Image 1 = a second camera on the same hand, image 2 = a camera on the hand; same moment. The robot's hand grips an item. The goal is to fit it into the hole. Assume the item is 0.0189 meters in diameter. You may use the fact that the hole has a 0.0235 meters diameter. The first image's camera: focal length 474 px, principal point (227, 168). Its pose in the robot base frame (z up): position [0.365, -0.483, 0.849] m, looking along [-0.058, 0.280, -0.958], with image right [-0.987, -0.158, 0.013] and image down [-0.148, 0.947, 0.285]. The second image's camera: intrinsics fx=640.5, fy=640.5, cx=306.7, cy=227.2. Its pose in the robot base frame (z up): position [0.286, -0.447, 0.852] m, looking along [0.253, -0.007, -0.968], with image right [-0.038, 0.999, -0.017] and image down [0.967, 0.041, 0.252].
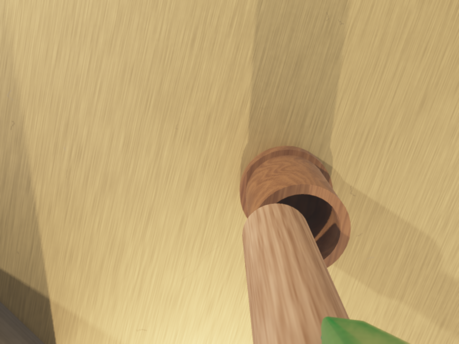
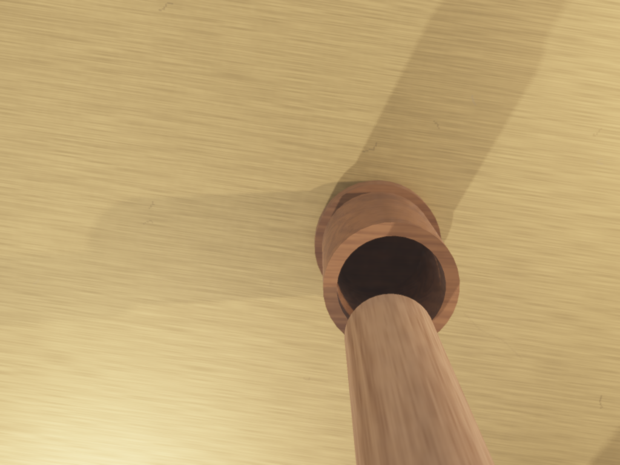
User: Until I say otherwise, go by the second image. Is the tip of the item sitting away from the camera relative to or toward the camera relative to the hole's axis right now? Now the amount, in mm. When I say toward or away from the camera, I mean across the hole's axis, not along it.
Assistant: Away, 8 mm
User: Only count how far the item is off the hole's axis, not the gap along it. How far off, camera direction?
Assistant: 8 mm too far from the camera.
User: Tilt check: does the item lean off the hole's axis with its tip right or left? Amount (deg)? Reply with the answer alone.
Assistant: 0°
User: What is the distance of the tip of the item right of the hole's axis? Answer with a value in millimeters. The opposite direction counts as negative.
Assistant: -3
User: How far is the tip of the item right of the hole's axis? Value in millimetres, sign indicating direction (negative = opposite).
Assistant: -3
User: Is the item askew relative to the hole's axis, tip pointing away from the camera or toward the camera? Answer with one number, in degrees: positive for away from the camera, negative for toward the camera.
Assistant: 0
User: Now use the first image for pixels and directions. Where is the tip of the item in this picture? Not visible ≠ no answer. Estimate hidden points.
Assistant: (275, 234)
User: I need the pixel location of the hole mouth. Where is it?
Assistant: (300, 231)
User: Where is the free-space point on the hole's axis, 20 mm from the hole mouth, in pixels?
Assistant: (313, 263)
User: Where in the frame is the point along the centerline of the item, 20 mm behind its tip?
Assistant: (284, 269)
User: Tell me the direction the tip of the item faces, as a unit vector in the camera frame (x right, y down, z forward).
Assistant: [-0.01, -0.29, 0.96]
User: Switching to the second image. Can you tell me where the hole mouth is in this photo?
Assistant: (391, 288)
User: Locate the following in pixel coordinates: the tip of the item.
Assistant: (389, 336)
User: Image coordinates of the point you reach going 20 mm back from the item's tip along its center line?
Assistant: (401, 382)
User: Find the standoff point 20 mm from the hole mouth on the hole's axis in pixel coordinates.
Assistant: (403, 325)
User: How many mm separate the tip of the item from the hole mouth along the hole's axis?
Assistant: 6 mm
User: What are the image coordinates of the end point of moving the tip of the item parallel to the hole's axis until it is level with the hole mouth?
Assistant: (386, 324)
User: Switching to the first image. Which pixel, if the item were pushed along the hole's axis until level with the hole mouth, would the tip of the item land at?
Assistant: (273, 226)
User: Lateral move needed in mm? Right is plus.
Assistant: 7 mm
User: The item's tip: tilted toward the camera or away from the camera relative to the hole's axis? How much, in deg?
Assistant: 0°
